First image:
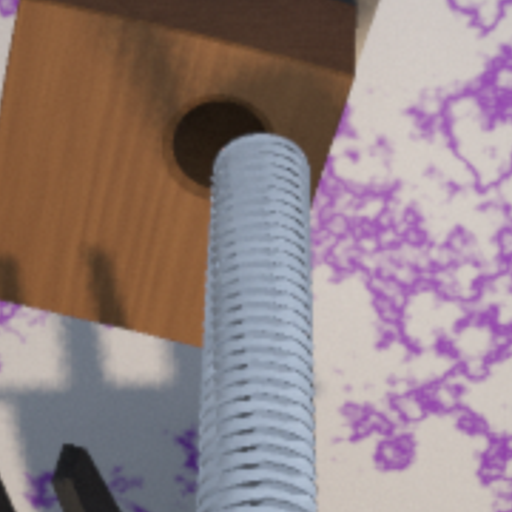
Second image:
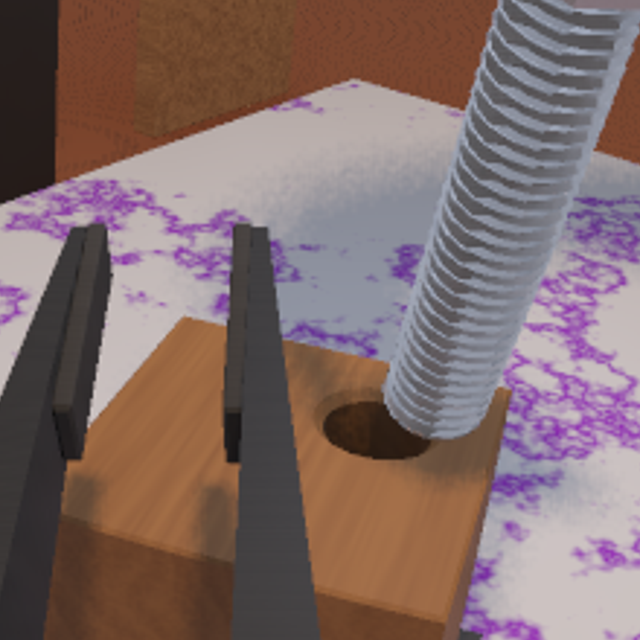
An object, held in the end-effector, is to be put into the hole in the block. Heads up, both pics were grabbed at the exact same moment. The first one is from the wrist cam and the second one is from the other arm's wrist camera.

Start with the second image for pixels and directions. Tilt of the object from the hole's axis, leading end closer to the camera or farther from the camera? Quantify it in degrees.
farther, 20 degrees

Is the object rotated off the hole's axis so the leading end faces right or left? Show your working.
Leading end at [434, 399]
50 mm back along its center line: [503, 206]
If it were straight, that would be at [475, 144]
The difference has a component of 33.1 px right
At about 6.21 px/mm, that's 33.1 / 6.21 = 5.3 mm
Its rear end leans asin(5.3 / 50) = 6° that way, so its leading end points left
Answer: left

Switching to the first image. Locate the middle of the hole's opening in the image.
[219, 148]

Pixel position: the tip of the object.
[261, 167]

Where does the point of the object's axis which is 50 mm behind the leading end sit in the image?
[258, 355]

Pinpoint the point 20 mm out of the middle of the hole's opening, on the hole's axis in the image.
[207, 183]

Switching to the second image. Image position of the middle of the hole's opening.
[378, 422]

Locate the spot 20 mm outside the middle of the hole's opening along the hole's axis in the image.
[392, 329]

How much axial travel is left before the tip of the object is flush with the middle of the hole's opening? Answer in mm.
6.9 mm

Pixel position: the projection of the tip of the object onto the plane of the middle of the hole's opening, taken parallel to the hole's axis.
[429, 430]

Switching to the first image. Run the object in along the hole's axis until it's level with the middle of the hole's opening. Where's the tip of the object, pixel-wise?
[264, 155]
